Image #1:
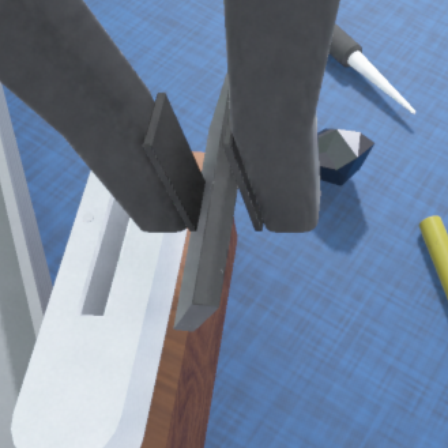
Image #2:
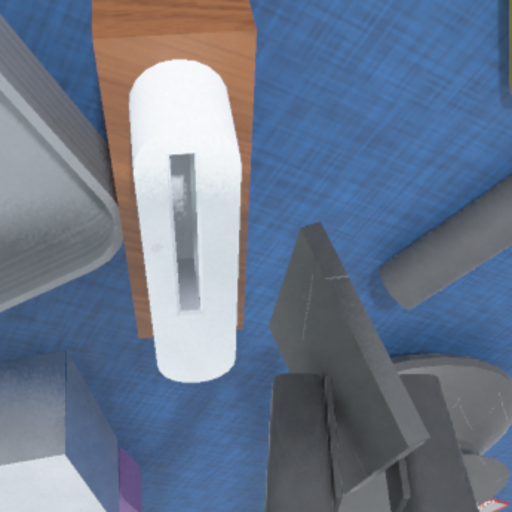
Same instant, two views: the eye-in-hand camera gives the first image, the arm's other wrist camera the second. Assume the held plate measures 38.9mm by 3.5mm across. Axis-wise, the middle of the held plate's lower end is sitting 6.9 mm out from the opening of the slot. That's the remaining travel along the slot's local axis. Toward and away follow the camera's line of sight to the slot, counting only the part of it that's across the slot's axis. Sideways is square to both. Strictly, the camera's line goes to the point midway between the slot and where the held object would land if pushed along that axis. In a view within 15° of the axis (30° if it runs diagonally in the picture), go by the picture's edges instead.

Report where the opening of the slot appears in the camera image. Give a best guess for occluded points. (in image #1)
[117, 219]
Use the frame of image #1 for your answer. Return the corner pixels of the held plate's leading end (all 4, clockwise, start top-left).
[209, 128], [227, 132], [193, 331], [173, 329]
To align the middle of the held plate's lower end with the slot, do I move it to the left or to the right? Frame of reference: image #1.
Left
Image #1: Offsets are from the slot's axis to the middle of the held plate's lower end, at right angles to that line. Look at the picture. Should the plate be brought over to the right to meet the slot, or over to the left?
left
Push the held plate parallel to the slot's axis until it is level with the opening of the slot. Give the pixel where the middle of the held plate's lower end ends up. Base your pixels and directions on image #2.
[284, 251]
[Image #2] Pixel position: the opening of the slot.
[187, 244]
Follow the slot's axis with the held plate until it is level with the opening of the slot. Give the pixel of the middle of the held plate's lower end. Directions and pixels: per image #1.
[206, 243]
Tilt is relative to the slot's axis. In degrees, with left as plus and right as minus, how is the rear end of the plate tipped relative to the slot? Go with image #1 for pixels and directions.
-6.7°
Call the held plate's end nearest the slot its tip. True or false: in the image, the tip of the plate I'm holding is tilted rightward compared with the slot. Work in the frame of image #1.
False
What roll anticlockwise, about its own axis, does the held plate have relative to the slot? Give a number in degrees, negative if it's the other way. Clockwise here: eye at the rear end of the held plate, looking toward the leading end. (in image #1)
0.0
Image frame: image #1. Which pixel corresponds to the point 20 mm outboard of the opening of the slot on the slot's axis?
[88, 160]
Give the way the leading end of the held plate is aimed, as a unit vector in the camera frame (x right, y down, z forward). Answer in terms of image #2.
[-0.38, -0.87, 0.32]
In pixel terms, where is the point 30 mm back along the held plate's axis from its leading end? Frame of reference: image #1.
[222, 178]
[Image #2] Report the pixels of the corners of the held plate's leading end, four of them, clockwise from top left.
[299, 227], [320, 220], [283, 319], [267, 325]
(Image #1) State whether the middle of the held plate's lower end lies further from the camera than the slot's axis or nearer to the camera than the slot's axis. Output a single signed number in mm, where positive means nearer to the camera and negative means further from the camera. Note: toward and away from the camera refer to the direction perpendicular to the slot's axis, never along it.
+11.8
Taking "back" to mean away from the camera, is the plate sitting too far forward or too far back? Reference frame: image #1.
too far forward
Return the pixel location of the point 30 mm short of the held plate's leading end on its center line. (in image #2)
[363, 434]
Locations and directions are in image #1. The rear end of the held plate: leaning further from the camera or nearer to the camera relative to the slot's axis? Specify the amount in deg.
Nearer, 20.5°
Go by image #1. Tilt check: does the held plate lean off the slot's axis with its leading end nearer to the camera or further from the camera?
Further
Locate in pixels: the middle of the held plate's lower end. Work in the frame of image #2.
[290, 280]
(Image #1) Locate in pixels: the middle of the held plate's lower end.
[201, 225]
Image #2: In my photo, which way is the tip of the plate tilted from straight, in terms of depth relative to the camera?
Toward the camera
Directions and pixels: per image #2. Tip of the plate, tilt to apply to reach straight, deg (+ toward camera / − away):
-17.1°
